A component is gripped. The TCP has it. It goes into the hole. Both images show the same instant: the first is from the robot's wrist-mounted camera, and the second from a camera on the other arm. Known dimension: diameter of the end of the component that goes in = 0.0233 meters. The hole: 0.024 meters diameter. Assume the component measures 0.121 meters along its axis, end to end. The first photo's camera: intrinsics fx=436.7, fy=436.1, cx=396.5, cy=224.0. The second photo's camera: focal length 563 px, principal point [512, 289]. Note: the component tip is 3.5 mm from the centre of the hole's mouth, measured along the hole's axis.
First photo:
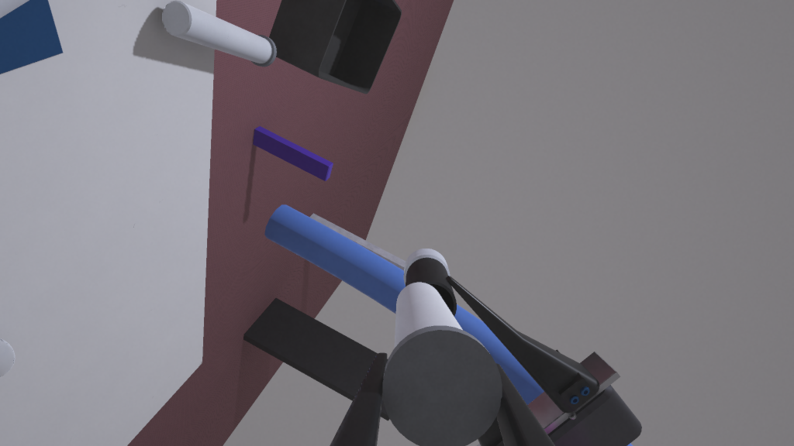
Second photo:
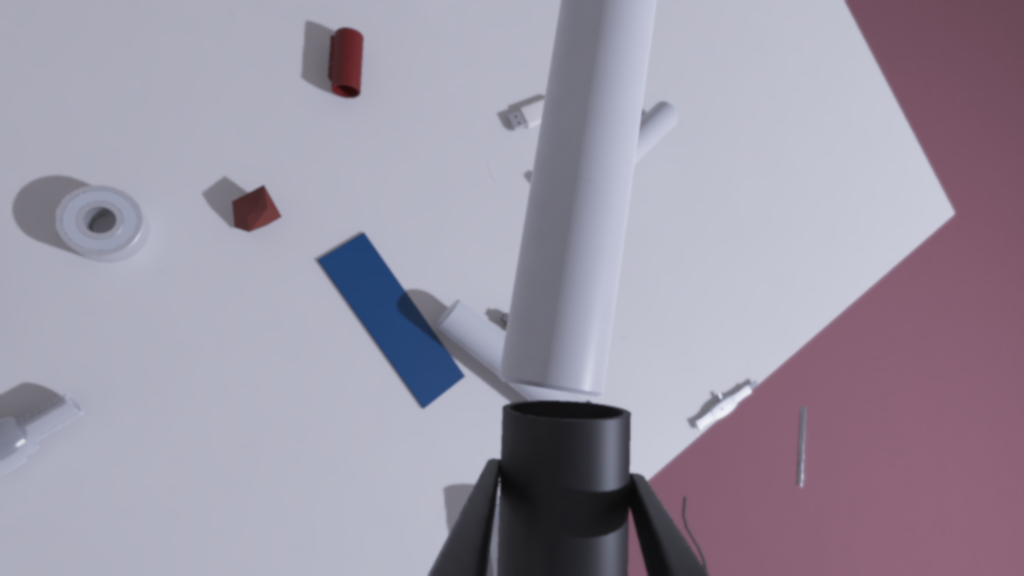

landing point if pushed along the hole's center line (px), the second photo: [549, 405]
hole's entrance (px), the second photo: [566, 409]
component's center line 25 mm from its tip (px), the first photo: [421, 313]
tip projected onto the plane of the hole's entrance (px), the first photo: [419, 302]

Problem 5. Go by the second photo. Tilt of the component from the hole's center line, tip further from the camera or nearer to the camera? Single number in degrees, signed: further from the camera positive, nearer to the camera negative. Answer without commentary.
-7

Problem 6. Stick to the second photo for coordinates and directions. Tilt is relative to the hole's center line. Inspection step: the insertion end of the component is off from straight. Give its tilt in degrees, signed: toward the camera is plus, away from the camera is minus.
7°
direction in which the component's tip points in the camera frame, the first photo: [0.01, 0.02, 1.00]
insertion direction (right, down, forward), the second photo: [-0.03, 1.00, -0.05]
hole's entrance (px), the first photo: [430, 306]
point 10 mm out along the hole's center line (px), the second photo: [567, 361]

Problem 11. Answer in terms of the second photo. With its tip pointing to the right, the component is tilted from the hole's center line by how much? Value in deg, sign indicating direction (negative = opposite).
-7

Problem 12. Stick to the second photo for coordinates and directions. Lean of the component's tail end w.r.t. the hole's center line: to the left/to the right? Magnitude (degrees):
7° right
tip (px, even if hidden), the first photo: [419, 304]
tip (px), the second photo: [549, 389]
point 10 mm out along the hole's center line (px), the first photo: [431, 313]
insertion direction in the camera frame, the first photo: [0.03, -0.15, 0.99]

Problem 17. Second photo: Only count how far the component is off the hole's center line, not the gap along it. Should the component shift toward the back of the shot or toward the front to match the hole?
Toward the front
